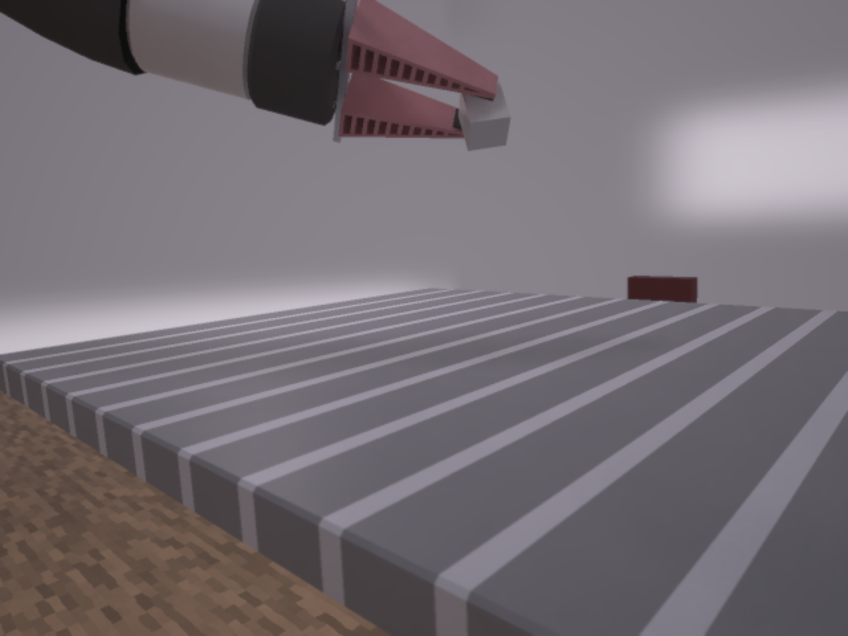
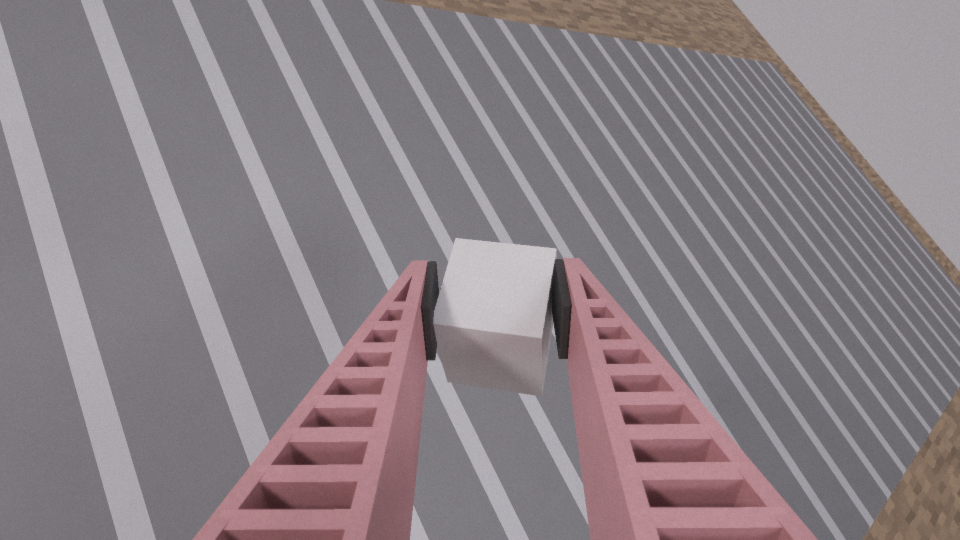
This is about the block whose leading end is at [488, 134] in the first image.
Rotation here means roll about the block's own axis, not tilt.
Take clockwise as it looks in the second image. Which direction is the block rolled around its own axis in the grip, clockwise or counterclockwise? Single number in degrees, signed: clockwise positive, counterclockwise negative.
11
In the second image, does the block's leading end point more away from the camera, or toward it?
away
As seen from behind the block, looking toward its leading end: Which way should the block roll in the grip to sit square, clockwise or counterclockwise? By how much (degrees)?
counterclockwise, 11 degrees
